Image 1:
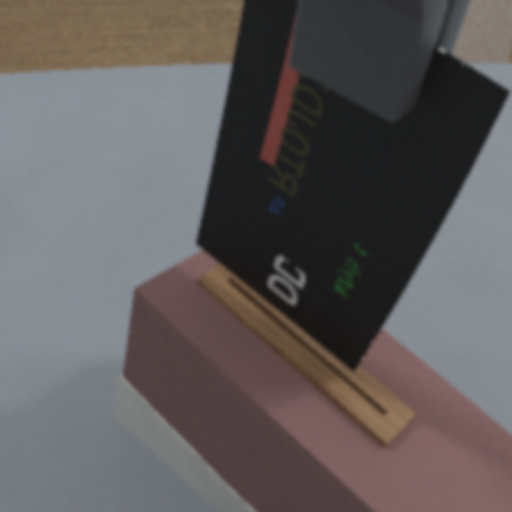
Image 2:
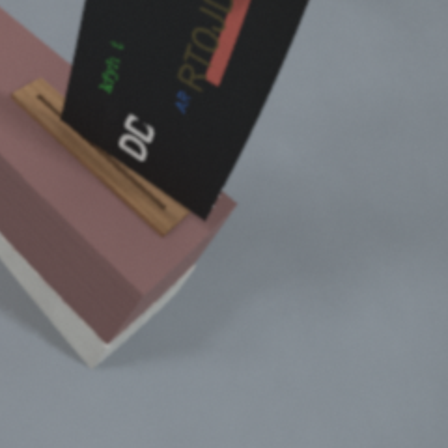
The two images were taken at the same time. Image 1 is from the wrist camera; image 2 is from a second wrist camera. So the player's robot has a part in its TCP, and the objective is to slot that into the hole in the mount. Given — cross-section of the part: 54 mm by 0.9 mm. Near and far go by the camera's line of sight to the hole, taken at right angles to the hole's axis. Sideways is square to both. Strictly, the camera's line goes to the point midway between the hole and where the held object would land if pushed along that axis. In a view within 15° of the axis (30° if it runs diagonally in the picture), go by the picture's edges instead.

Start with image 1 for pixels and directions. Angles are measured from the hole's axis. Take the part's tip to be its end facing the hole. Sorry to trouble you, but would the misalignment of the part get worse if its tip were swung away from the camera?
Yes

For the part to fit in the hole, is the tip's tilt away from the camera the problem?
Yes

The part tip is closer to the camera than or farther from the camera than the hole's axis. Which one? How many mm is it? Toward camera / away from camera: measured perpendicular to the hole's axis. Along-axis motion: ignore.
farther, 5.4 mm

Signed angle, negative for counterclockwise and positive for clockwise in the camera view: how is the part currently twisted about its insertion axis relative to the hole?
-5°

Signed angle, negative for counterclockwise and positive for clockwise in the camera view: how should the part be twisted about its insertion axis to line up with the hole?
5°

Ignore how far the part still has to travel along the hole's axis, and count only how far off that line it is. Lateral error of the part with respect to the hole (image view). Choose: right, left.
Left

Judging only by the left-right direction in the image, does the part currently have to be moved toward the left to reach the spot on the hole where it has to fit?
No
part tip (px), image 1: (272, 305)
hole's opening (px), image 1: (304, 343)
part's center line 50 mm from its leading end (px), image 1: (326, 162)
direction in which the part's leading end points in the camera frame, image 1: [-0.04, 0.68, 0.73]
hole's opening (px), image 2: (98, 149)
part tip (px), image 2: (130, 168)
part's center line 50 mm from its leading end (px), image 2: (178, 24)
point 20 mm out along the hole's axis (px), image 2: (112, 104)
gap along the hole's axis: 3.4 mm
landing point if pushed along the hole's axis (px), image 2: (127, 175)
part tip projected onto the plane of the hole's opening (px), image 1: (269, 314)
